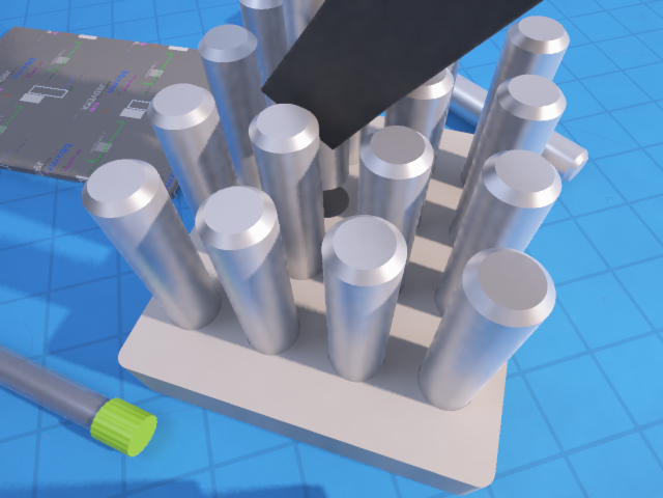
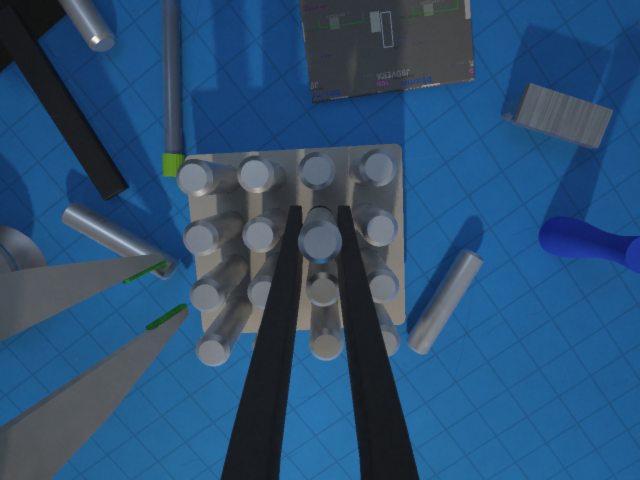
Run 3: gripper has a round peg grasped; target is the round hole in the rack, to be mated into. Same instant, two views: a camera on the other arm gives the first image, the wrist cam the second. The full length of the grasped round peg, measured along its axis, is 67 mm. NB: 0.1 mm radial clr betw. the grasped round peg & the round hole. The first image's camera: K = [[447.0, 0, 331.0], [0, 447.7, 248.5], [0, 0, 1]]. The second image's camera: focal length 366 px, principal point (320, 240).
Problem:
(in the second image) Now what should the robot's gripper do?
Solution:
It's lined up and straight, so guide it straight in.
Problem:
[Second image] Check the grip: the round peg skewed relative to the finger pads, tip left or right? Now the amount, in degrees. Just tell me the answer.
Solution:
0°
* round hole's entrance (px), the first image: (326, 200)
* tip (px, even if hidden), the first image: (325, 176)
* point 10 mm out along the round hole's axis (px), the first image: (325, 179)
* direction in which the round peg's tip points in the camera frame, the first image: [0.02, 0.55, 0.84]
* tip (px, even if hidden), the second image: (319, 221)
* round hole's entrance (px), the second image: (320, 219)
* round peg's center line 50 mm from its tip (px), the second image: (319, 235)
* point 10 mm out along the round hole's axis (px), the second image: (320, 221)
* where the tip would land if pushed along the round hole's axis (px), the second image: (319, 219)
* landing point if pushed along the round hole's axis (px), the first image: (326, 200)
